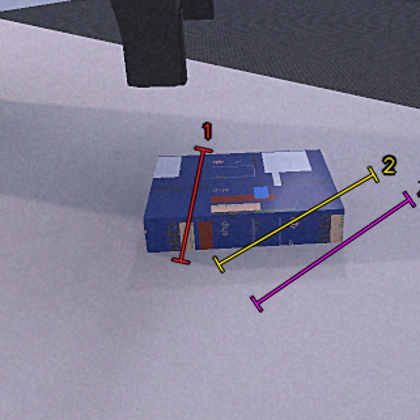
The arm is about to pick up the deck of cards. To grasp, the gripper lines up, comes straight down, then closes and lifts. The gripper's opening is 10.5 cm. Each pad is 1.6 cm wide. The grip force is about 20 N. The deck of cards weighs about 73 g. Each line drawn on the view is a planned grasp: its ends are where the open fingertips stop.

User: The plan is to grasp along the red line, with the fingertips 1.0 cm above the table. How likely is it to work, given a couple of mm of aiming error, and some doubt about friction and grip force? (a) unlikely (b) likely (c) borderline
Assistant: b
